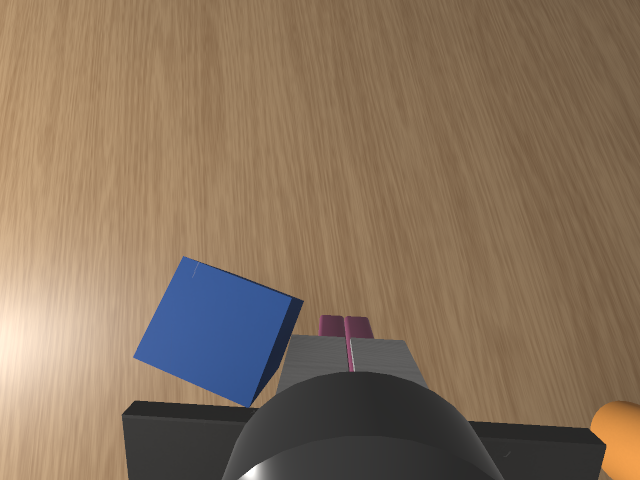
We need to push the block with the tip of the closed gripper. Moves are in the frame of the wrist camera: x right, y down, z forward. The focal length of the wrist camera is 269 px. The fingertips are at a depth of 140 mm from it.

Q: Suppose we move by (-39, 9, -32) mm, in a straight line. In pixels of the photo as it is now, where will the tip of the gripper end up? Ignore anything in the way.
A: (251, 386)

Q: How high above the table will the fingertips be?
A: 39 mm

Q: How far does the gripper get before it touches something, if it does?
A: About 6 mm
